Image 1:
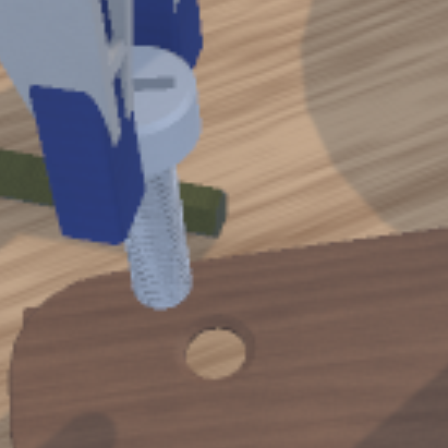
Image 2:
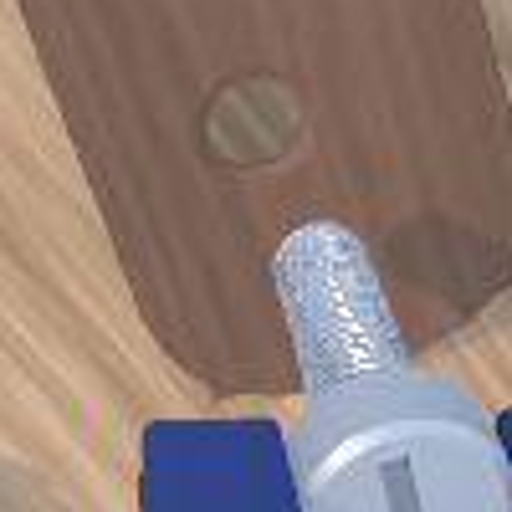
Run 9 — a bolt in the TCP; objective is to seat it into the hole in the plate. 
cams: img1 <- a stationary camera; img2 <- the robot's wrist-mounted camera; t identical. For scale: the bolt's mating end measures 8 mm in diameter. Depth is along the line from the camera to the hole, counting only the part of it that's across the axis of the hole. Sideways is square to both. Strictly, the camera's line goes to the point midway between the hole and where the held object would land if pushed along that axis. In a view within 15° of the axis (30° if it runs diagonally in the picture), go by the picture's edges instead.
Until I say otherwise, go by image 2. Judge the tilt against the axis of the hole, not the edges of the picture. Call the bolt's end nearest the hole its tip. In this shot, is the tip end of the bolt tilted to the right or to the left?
It's tilted to the right.
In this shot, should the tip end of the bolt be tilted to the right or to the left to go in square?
It should be tilted to the left.
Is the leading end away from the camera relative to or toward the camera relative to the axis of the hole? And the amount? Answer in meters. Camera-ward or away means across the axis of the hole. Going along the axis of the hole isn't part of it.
Away, 0.005 m
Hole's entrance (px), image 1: (215, 349)
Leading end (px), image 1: (162, 286)
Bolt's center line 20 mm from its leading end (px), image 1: (147, 188)
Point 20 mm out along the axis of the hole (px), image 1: (201, 269)
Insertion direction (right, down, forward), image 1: [0.04, 0.65, 0.76]
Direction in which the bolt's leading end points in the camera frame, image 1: [0.03, 0.70, 0.72]
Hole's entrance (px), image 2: (255, 126)
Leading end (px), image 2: (319, 262)
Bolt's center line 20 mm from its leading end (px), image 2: (361, 383)
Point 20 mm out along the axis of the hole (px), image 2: (302, 221)
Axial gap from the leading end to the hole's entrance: 0.018 m
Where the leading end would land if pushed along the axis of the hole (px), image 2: (277, 176)
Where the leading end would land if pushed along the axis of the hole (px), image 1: (177, 356)
